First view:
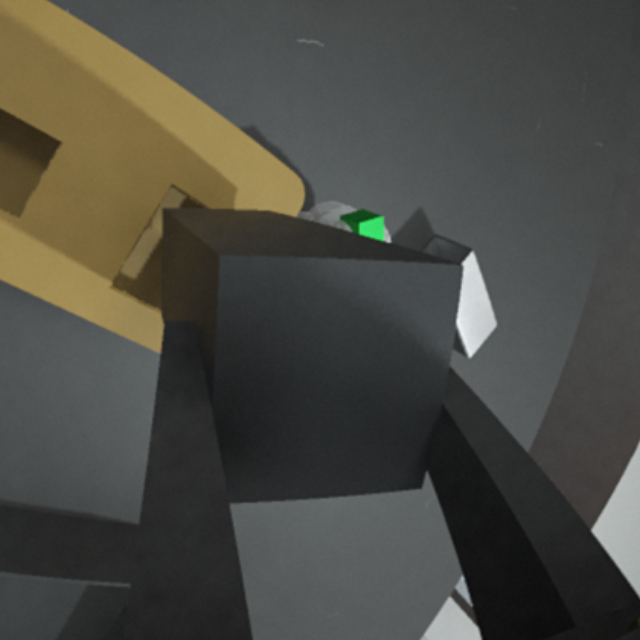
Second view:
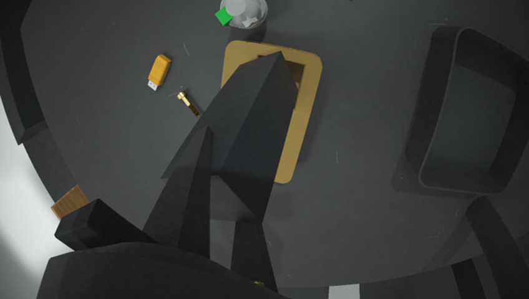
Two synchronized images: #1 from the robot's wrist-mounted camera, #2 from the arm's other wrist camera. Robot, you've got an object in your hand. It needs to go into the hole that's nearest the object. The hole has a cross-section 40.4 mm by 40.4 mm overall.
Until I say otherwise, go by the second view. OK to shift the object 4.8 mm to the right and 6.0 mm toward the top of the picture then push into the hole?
No. That move goes the wrong way. Tilt the object's back end 2° to the right and 19° toward the top of the picture, pivoting on its leading end. Roll it 31° clockwise, as seen from its back end. Shift the object 4.8 mm to the right and 6.0 mm toward the bottom of the picture. Then guide it straight in.
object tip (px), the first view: (215, 262)
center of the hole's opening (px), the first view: (186, 262)
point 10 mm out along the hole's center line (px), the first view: (197, 271)
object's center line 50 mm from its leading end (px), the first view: (245, 291)
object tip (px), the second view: (269, 77)
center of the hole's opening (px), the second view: (276, 82)
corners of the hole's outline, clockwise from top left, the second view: (258, 55), (304, 65), (294, 109), (251, 98)
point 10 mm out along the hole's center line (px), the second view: (274, 84)
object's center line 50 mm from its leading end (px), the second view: (251, 113)
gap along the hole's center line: 8.5 mm
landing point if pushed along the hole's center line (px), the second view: (271, 75)
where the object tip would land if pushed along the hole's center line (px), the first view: (205, 255)

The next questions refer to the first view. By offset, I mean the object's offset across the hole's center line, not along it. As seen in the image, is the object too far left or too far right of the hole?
Too far right

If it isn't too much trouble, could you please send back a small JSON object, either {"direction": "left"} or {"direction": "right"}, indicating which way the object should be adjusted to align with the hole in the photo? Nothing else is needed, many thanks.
{"direction": "left"}

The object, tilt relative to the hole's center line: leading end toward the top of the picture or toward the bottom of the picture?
down

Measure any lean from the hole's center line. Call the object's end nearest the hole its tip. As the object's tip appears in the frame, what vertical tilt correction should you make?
Tip tilted up
